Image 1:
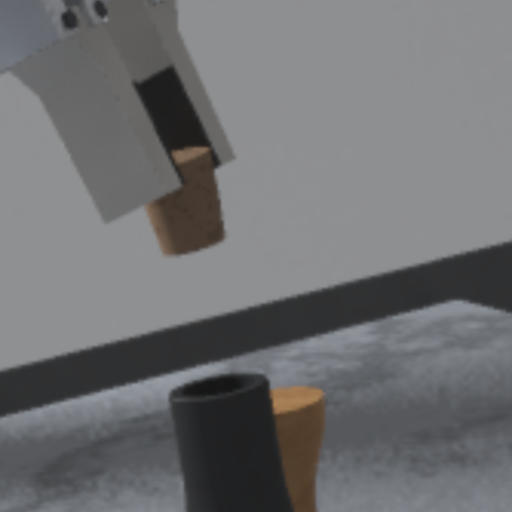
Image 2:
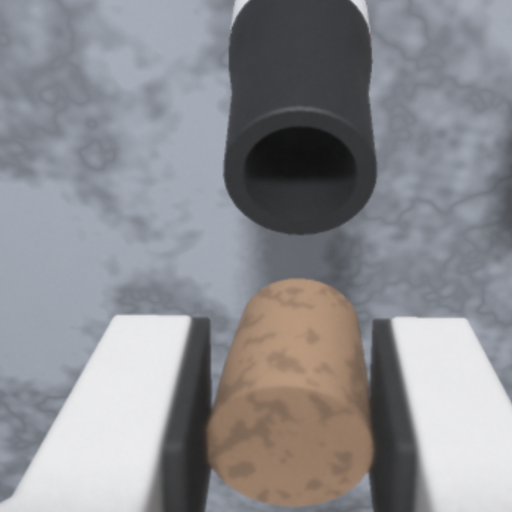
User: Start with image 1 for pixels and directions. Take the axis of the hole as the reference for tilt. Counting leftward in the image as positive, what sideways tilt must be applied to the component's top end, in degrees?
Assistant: -5.5°
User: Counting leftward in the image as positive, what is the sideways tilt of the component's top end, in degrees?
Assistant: 5.5°
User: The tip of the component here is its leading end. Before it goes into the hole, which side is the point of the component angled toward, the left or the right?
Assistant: It's angled toward the right.
